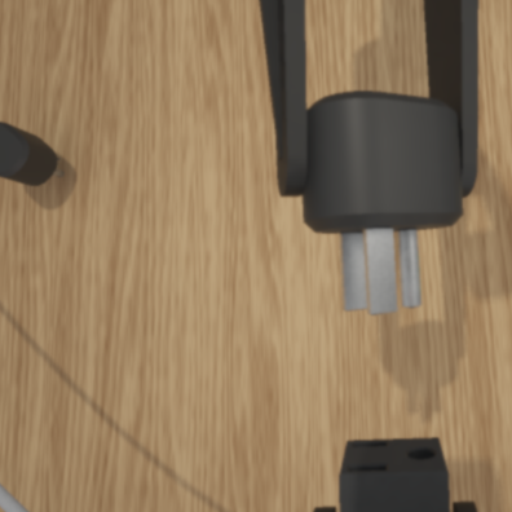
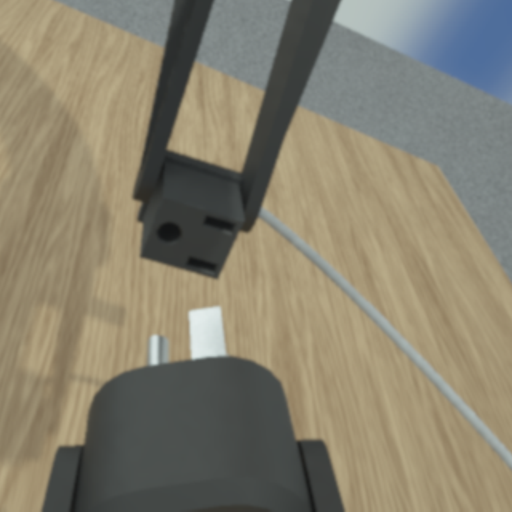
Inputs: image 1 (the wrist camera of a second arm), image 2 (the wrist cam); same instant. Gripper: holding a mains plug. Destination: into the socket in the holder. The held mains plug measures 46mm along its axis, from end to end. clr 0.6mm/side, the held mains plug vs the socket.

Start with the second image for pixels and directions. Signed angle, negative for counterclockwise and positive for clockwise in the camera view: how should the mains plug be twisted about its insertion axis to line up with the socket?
29°
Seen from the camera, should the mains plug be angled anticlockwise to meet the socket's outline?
No
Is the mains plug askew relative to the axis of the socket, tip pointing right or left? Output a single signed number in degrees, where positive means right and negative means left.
-1
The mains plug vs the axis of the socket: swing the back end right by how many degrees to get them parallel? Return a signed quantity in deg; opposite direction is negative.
-1
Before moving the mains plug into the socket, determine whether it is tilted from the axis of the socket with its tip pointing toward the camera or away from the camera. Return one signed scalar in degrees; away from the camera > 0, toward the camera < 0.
-1
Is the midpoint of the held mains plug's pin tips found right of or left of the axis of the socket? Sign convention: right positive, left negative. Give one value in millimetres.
-1.8
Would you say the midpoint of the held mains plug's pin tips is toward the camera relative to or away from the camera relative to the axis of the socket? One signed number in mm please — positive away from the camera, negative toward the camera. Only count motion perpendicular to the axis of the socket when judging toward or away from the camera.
4.7
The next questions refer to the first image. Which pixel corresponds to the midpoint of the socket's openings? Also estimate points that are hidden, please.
[393, 454]
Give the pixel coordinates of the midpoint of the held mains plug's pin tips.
[389, 309]
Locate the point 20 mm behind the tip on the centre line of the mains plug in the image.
[384, 221]
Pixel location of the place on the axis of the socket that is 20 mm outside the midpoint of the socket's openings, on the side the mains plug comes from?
[390, 358]
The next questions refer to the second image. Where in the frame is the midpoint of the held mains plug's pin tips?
[185, 338]
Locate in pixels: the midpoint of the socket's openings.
[191, 239]
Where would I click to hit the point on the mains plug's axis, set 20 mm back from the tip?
[189, 417]
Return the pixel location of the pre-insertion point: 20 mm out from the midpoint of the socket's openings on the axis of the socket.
[193, 290]
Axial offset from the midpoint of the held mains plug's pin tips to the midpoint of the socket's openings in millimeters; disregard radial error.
29.8 mm
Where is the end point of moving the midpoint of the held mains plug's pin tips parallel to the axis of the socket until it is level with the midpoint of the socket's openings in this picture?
[184, 255]
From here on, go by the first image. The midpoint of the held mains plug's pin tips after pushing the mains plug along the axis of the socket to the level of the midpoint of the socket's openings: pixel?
[393, 445]
